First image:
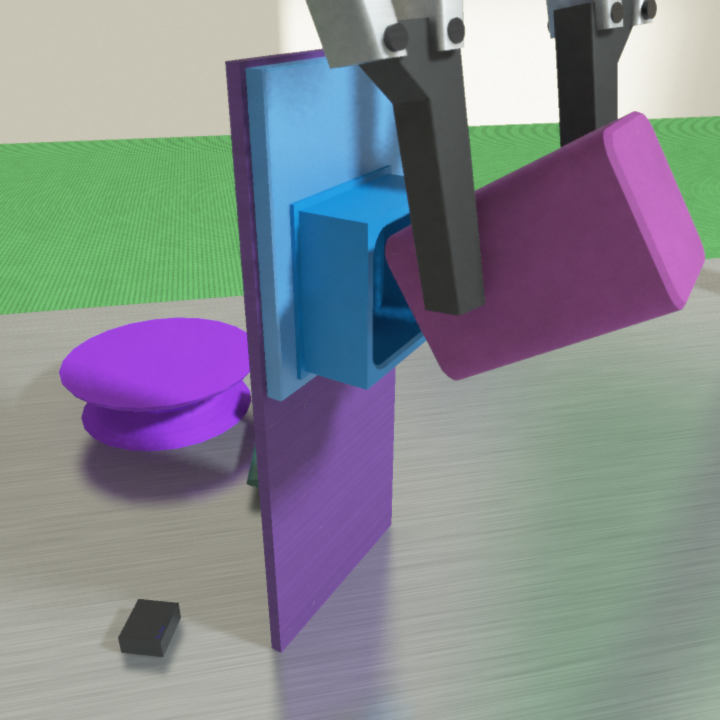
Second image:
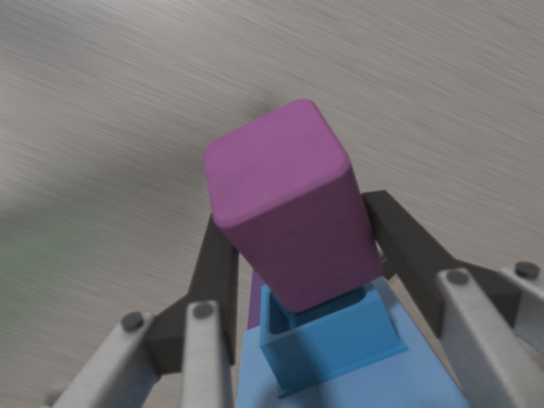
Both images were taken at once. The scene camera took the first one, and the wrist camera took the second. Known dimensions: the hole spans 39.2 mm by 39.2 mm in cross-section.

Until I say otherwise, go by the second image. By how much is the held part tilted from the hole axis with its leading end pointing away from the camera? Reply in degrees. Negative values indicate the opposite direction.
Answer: 32

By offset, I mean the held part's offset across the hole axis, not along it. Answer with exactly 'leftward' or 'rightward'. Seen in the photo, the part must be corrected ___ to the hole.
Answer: leftward

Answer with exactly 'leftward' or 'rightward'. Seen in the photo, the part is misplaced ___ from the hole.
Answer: rightward

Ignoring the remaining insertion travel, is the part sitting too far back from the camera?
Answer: No.

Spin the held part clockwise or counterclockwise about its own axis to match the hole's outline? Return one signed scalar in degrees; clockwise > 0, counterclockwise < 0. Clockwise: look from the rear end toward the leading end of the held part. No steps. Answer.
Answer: 0
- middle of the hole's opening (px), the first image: (410, 282)
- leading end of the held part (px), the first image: (445, 292)
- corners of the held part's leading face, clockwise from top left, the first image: (379, 248), (442, 211), (500, 328), (448, 383)
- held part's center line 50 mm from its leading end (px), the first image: (633, 214)
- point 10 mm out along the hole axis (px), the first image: (442, 289)
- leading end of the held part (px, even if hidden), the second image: (320, 255)
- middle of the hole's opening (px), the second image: (311, 291)
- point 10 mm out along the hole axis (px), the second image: (302, 271)
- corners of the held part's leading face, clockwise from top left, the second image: (267, 239), (345, 204), (384, 274), (290, 314)
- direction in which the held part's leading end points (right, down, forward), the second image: [0.36, 0.61, 0.71]
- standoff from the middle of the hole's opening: 15 mm
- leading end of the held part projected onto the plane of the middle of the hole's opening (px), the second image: (334, 287)
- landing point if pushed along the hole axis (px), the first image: (394, 280)
